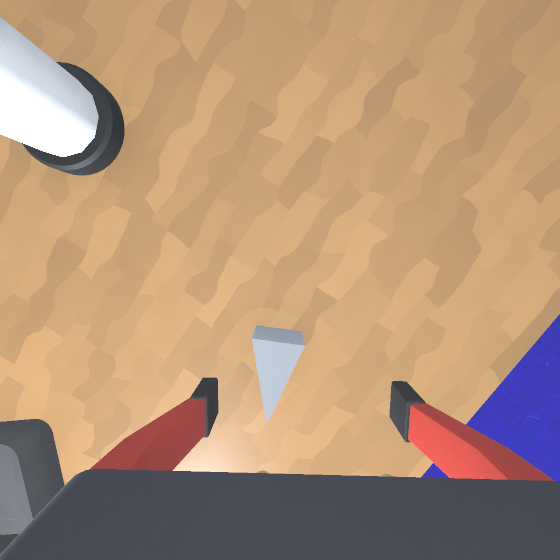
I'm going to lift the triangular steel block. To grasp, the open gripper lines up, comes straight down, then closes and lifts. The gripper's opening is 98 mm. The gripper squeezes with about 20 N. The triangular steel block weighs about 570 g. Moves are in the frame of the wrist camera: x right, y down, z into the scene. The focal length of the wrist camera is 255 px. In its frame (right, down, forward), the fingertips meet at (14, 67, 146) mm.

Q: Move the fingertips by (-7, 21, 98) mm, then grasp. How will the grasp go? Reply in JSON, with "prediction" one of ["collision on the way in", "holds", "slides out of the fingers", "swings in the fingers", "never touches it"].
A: {"prediction": "holds"}
